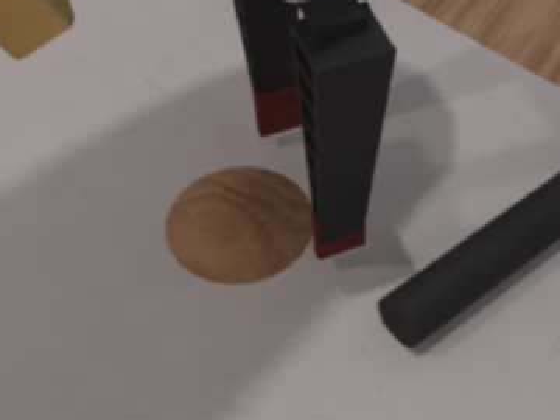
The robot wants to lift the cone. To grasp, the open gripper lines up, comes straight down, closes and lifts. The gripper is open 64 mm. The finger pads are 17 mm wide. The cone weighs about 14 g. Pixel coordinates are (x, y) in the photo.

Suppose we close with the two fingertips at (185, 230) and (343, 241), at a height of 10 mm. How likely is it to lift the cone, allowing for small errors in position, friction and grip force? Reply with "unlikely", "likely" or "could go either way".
unlikely
